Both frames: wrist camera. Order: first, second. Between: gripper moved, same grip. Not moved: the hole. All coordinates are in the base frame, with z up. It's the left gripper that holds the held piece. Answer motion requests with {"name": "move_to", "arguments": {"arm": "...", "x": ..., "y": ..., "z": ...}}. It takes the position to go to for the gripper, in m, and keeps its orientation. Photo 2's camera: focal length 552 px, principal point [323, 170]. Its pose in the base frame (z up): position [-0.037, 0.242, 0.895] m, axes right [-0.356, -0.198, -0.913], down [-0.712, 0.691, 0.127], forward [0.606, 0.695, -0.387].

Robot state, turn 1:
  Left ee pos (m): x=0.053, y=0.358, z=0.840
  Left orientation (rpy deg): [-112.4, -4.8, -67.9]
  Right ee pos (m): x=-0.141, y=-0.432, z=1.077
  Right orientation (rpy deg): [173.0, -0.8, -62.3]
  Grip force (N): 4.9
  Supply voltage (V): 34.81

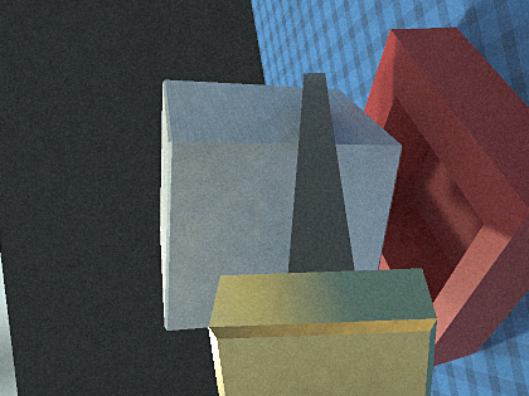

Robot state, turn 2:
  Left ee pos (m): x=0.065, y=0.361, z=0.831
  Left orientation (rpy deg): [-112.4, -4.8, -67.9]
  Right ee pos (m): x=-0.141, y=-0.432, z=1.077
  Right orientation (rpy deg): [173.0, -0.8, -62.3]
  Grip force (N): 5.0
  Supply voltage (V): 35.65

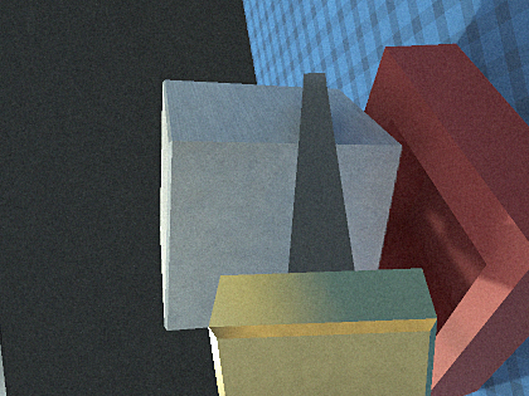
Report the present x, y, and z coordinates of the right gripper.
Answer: x=-0.141, y=-0.432, z=1.077
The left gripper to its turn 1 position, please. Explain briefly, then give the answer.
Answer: Now at x=0.065, y=0.361, z=0.831
Move by x=-0.012, y=-0.003, z=0.009
x: 0.065 - 0.012 = 0.053
y: 0.361 - 0.003 = 0.358
z: 0.831 + 0.009 = 0.840
Final answer: {"name": "move_to", "arguments": {"arm": "left", "x": 0.053, "y": 0.358, "z": 0.840}}
